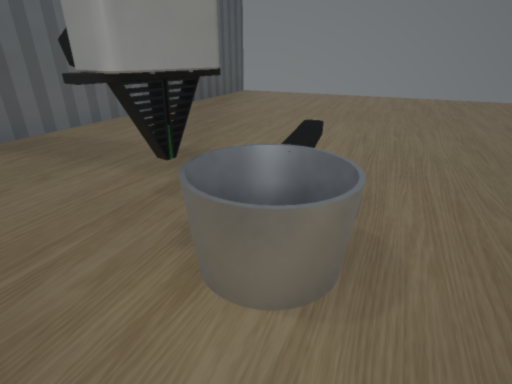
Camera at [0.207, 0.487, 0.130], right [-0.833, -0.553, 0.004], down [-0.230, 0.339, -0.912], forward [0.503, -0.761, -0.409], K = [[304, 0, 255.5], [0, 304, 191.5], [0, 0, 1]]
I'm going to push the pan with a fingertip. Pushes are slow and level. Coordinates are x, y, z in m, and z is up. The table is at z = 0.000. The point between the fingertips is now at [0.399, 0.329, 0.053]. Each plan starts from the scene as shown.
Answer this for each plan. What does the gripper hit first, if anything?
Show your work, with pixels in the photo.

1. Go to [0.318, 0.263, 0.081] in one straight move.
Path of the gripper's tip: [166, 157] to [294, 121]
Height above the table: 0.053 m to 0.081 m
Nothing is in the way.
Answer: Nothing

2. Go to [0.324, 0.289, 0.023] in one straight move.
Path of the gripper's tip: [166, 157] to [270, 195]
Height above the table: 0.053 m to 0.023 m
After 0.050 m, a finger hits the pan at [212, 150].
Answer: The pan

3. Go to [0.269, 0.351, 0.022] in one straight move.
Path of the gripper's tip: [166, 157] to [296, 256]
Height above the table: 0.053 m to 0.022 m
After 0.043 m, a finger hits the pan at [199, 154].
Answer: The pan

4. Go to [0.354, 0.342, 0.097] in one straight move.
Path of the gripper's tip: [166, 157] to [192, 110]
Height above the table: 0.053 m to 0.097 m
Nothing is in the way.
Answer: Nothing

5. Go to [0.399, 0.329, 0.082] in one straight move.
Path of the gripper's tip: [166, 157] to [162, 122]
Height above the table: 0.053 m to 0.082 m
Nothing is in the way.
Answer: Nothing
